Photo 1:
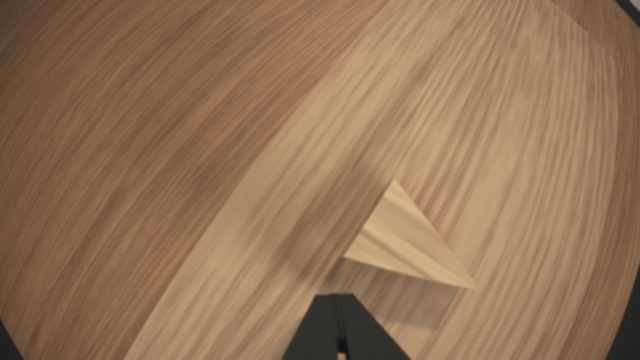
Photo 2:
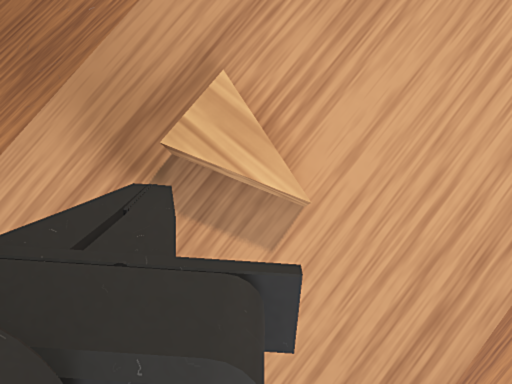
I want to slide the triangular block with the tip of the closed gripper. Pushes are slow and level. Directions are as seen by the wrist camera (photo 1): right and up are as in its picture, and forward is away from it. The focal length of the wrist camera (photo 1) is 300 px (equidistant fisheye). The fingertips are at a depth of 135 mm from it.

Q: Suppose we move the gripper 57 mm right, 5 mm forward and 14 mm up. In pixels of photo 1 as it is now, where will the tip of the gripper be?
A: (444, 265)

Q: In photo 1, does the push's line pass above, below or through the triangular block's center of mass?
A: Below it

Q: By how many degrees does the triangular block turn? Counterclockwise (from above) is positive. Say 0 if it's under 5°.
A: 21

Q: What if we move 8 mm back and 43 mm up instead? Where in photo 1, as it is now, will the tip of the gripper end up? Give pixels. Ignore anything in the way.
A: (335, 215)
